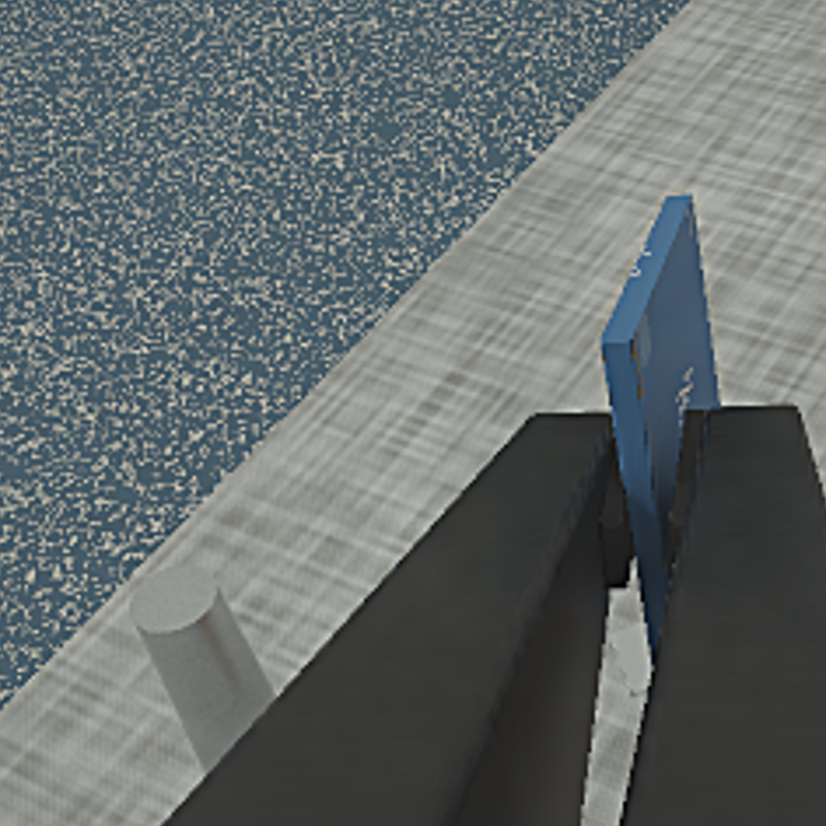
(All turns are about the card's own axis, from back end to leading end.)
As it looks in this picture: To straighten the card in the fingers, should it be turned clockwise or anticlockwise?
Clockwise
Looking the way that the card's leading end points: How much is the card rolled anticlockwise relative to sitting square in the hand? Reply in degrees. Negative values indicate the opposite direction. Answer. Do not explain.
4
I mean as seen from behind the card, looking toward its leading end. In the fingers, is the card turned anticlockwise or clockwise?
Anticlockwise
